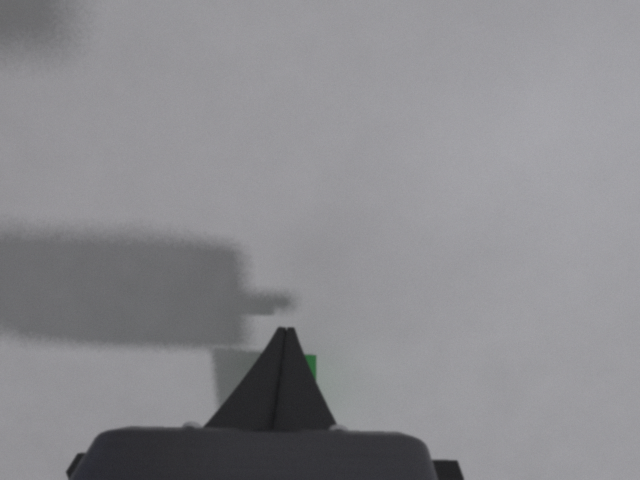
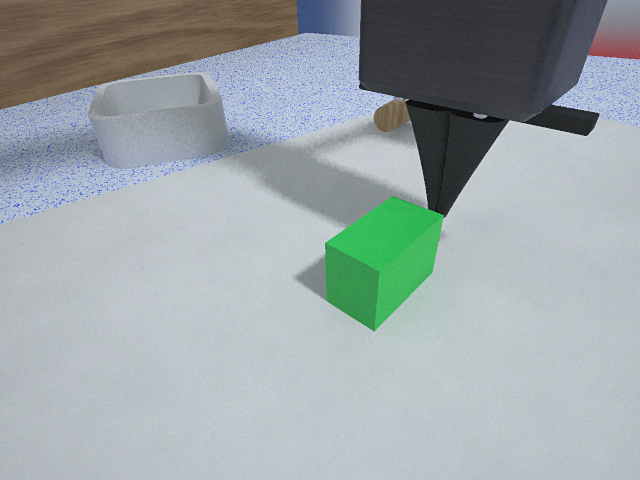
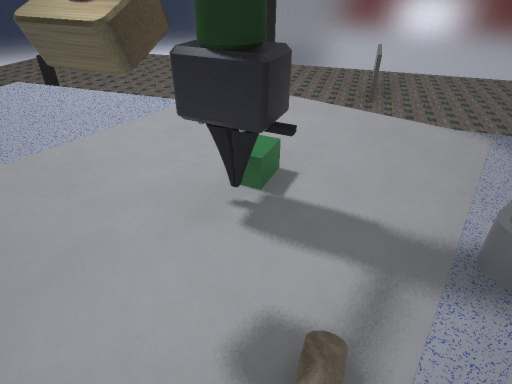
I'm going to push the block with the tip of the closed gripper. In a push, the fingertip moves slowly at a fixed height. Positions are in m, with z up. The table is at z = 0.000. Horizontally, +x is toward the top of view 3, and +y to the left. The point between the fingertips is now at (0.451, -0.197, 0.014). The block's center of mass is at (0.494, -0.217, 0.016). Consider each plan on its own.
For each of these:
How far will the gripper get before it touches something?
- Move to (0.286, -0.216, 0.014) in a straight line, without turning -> All the way
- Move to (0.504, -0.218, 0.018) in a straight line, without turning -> About 0.021 m
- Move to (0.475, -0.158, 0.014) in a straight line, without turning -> All the way
